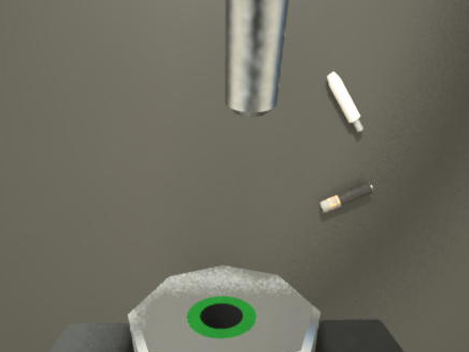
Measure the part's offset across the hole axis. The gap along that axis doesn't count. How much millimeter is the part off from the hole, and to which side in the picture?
3.5 mm to the right
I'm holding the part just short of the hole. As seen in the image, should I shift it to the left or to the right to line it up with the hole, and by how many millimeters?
To the left, 3.5 mm
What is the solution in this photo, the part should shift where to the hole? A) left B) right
A
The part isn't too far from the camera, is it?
No, it isn't.
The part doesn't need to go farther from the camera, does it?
Yes, it does.
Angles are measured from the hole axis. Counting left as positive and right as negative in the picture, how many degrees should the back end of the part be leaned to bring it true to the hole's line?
2°
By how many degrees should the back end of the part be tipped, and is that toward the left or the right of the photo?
2°, toward the left.
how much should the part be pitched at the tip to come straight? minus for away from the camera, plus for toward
+19°
